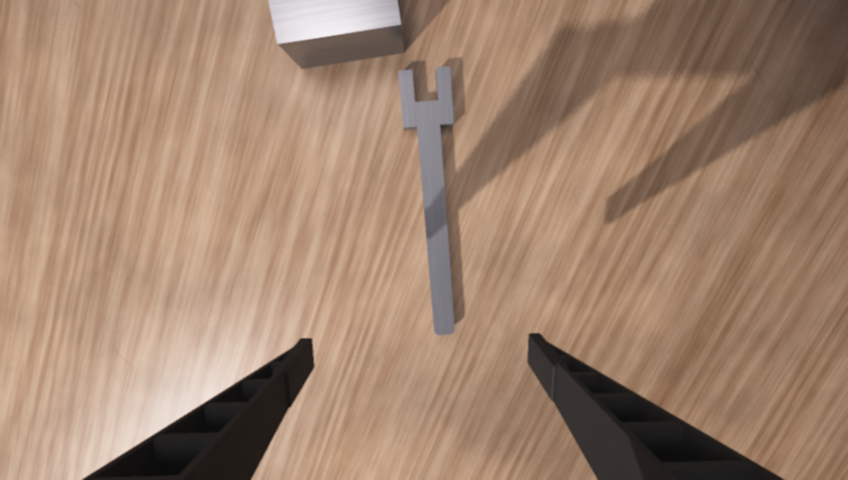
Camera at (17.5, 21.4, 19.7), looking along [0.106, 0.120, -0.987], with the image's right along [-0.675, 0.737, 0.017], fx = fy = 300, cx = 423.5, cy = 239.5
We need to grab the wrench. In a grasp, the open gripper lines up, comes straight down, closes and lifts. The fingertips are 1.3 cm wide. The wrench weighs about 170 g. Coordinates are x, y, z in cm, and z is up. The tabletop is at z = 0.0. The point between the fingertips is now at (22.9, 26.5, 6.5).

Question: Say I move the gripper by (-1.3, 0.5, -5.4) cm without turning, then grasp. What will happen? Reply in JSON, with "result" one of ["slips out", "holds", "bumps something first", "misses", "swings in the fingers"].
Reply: {"result": "misses"}

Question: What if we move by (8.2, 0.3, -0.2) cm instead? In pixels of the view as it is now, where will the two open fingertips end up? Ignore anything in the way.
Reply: (216, 467) and (416, 461)

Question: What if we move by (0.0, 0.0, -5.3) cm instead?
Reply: (342, 309) and (498, 306)

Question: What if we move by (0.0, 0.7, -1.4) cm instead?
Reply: (333, 347) and (527, 343)

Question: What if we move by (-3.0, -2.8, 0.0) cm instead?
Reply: (308, 268) and (532, 264)

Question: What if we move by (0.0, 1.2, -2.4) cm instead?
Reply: (345, 343) and (527, 339)

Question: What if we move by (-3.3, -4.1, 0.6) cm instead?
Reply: (281, 246) and (519, 242)

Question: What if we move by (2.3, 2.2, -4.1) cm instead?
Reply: (341, 365) and (503, 361)

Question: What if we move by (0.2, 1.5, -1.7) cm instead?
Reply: (344, 357) and (533, 353)
